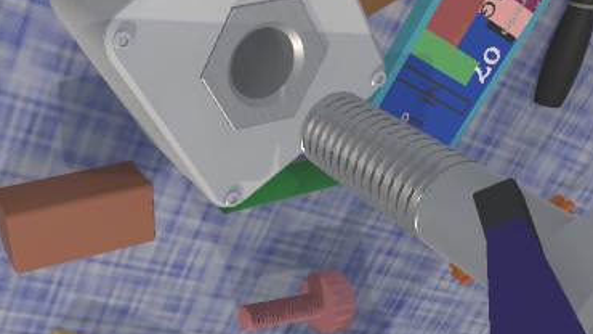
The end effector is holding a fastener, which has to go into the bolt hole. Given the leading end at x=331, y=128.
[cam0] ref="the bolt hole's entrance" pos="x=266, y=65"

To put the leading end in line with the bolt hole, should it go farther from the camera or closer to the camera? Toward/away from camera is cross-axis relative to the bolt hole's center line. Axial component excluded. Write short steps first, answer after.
Leading end at x=331, y=128, bolt hole at x=266, y=65
Gap along the axis ≈ 36.5 mm
Pushed straight in, it lands at x=263, y=84
Its miss has a component of 7.1 px farther from the camera
Scale that way ≈ 2.82 px/mm
Offset = 7.1 / 2.82 = 2.5 mm
Final answer: closer
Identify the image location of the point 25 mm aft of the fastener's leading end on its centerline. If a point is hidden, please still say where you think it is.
x=390, y=165
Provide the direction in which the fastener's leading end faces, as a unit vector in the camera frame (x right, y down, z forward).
[-0.37, -0.51, 0.78]
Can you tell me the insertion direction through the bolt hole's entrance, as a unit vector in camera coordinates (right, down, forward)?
[-0.37, -0.51, 0.78]
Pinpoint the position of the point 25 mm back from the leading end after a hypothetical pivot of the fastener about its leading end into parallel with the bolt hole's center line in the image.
x=390, y=165
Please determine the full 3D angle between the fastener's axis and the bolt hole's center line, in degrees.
0
